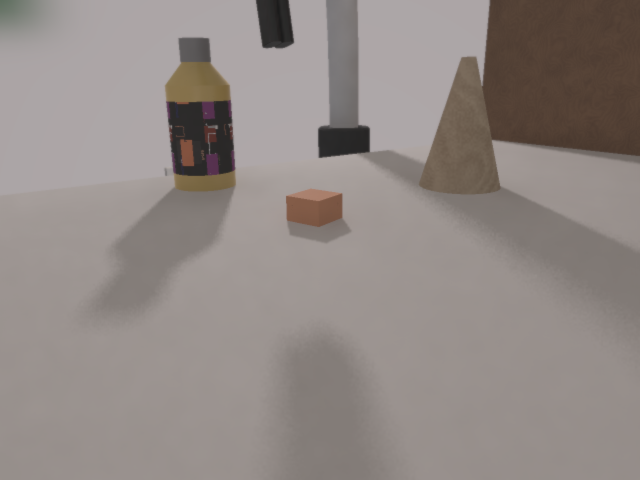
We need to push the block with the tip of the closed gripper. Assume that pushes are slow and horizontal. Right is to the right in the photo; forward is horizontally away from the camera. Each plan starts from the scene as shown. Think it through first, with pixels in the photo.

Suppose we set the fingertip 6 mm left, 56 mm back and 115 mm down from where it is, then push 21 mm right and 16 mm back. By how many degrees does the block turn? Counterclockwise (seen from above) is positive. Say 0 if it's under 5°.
Center of mass: [314, 206]
Path: [269, 199] to [295, 203]
Looking along the push, its line passes 10 mm right of the center of mass.
Pushing on the right turns it counterclockwise.
Answer: 21

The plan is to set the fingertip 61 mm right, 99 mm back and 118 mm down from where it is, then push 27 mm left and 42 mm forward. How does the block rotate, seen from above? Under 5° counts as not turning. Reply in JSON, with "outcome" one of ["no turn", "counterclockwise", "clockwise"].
Center of mass: [314, 206]
Path: [360, 216] to [321, 202]
Looking along the push, its line passes 12 mm right of the center of mass.
Pushing on the right turns it counterclockwise.
Answer: {"outcome": "counterclockwise"}

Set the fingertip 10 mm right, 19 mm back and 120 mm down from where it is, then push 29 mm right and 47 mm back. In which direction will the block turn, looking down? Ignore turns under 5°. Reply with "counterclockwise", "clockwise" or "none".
Center of mass: [314, 206]
Path: [293, 194] to [328, 207]
Looking along the push, its line passes 11 mm left of the center of mass.
Pushing on the left turns it clockwise.
Answer: clockwise

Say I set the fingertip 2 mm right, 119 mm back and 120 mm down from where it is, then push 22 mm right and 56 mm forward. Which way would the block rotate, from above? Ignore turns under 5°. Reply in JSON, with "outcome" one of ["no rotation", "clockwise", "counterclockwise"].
Center of mass: [314, 206]
Path: [273, 228] to [308, 207]
Looking along the push, its line passes 7 mm left of the center of mass.
Pushing on the left turns it clockwise.
Answer: {"outcome": "clockwise"}

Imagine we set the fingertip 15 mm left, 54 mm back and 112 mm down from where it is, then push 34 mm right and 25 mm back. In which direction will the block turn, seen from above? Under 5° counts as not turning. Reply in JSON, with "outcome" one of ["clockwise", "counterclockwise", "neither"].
Center of mass: [314, 206]
Path: [258, 195] to [300, 202]
Looking along the push, its line passes 13 mm right of the center of mass.
Pushing on the right turns it counterclockwise.
Answer: {"outcome": "counterclockwise"}

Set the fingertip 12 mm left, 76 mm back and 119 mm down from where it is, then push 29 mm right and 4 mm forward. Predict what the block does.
Center of mass: [314, 206]
Path: [259, 210] to [299, 209]
The line of the push goes through the center of mass.
That leaves almost no lever to turn it.
Answer: It slides along with almost no turn.

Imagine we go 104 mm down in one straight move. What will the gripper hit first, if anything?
Path of the gripper's tip: [278, 45] to [282, 172]
Height above the table: 127 mm to 23 mm
Nothing is in the way.
Answer: Nothing
